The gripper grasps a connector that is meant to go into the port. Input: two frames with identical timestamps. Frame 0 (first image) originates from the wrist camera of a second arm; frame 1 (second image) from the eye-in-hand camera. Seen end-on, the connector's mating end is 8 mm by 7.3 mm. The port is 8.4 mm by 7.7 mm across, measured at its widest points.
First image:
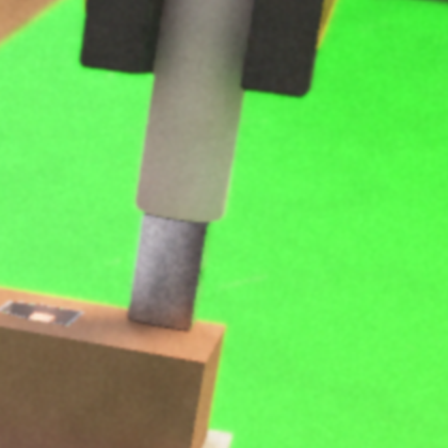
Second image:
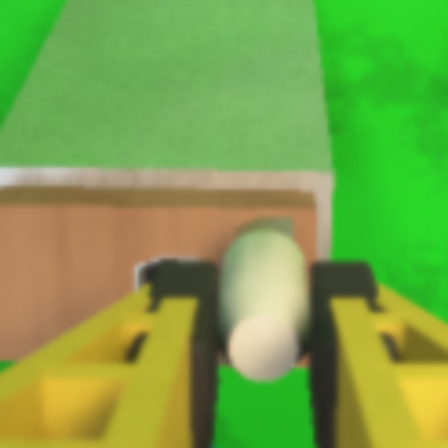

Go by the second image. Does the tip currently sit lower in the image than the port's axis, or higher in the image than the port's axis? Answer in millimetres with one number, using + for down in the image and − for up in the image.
-5.9

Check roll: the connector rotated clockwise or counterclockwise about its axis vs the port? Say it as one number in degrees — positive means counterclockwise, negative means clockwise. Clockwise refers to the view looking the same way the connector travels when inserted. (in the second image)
1

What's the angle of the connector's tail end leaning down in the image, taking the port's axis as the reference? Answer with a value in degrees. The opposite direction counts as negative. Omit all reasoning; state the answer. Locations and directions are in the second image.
0
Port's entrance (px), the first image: x=39, y=312
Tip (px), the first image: x=161, y=321
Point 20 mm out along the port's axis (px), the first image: x=64, y=127
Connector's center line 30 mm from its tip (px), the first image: x=205, y=45
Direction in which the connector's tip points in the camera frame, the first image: [-0.13, 0.95, 0.28]
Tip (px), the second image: x=264, y=247
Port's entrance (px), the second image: x=167, y=289
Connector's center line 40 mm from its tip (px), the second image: x=263, y=342
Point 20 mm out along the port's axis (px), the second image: x=154, y=336
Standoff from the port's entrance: 0.2 mm
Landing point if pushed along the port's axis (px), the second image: x=264, y=246
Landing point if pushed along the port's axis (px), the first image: x=161, y=322

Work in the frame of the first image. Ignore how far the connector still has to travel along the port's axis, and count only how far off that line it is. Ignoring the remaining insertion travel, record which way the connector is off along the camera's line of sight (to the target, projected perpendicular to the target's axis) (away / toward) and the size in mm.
Away, 4.1 mm

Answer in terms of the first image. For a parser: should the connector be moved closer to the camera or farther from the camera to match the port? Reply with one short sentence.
It should be moved closer to the camera.
